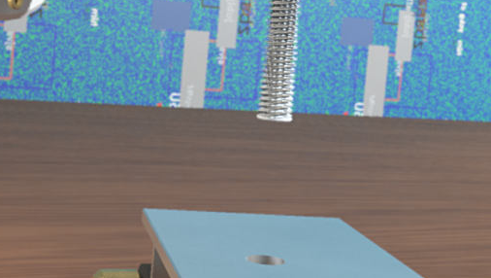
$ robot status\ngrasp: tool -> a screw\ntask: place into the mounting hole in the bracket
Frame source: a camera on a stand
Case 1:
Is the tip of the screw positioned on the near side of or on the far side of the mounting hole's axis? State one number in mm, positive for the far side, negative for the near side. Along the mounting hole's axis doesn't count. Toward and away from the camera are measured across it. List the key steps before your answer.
Tip at (274, 118), mounting hole at (265, 259)
Gap along the axis ≈ 31.5 mm
Pushed straight in, it lands at (261, 258)
Its miss has a component of 1.3 px to the far side
Scale that way ≈ 1.05 px/mm
Offset = 1.3 / 1.05 = 1.2 mm
Final answer: 1.2

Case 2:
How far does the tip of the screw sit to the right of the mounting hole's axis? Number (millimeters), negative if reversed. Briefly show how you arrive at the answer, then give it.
Tip at (274, 118), mounting hole at (265, 259)
Gap along the axis ≈ 31.5 mm
Pushed straight in, it lands at (261, 258)
Its miss has a component of 4.2 px left
Scale that way ≈ 4.47 px/mm
Offset = 4.2 / 4.47 = 0.9 mm
Final answer: -0.9

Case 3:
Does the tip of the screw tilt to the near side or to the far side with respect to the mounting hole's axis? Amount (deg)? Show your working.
If it were straight, the screw would be seen about 85° from end-on
It's seen about 85° from end-on
Its rear end leans 85 - 85 = 0°
Final answer: 0 deg

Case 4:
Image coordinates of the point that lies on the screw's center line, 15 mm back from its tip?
(280, 51)

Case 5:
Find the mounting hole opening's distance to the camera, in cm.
22.7 cm

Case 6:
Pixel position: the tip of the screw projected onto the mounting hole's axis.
(278, 119)
